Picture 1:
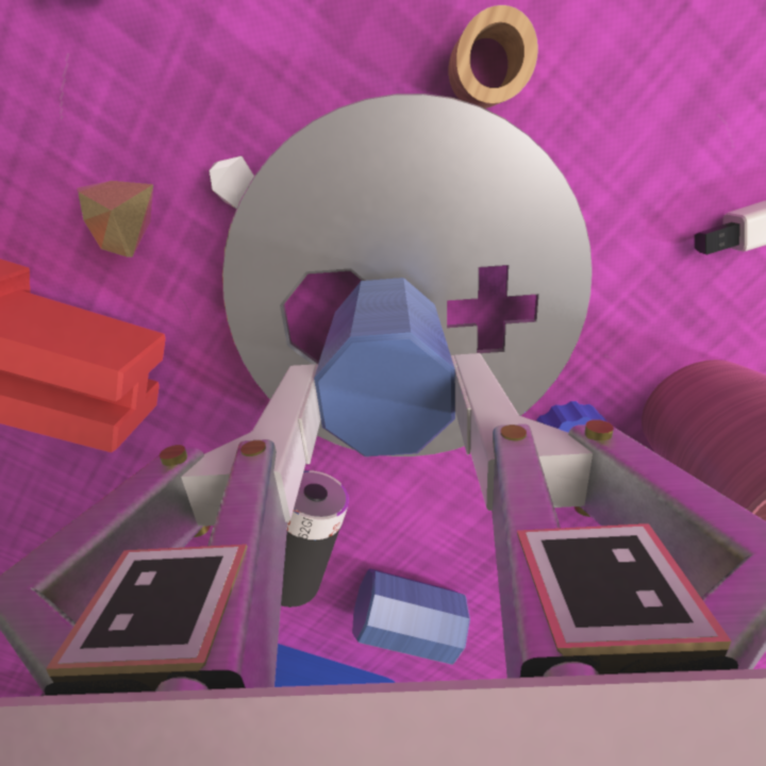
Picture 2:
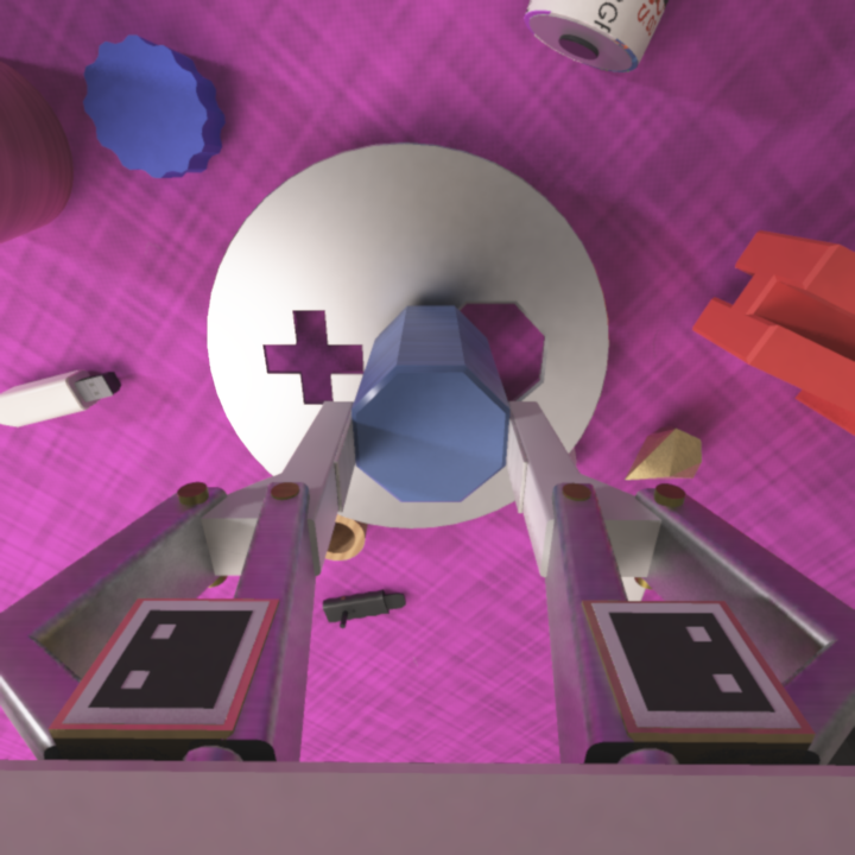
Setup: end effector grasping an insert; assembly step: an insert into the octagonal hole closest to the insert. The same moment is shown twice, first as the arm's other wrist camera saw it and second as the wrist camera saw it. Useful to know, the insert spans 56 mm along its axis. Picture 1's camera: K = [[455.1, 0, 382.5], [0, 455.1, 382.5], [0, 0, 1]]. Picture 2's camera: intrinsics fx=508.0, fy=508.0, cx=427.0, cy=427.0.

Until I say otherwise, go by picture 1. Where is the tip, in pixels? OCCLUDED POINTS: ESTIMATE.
(386, 326)
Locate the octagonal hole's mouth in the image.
(335, 322)
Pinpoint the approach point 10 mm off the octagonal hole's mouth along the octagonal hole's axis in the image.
(332, 331)
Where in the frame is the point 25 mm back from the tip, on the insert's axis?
(386, 353)
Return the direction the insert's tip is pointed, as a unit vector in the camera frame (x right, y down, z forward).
[0.01, -0.45, 0.89]
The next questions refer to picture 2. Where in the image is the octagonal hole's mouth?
(487, 359)
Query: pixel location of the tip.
(430, 359)
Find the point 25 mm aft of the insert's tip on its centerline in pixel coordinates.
(430, 389)
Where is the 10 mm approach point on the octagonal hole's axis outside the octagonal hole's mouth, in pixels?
(491, 370)
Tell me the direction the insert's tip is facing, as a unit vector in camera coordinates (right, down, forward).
[0.01, -0.45, 0.89]
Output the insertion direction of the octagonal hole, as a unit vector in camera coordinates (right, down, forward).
[0.01, -0.45, 0.89]
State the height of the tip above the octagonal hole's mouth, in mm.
4.2
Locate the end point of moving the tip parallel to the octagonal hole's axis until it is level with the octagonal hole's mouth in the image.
(430, 355)
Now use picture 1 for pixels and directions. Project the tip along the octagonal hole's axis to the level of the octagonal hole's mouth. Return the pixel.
(386, 322)
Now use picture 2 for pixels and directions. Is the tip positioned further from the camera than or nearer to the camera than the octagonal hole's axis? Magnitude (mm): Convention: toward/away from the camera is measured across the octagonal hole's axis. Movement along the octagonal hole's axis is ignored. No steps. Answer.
4.7 mm nearer
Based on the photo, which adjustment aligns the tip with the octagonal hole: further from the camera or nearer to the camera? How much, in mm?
4.7 mm further
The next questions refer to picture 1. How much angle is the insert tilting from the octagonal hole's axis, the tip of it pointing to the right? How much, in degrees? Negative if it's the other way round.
0.0
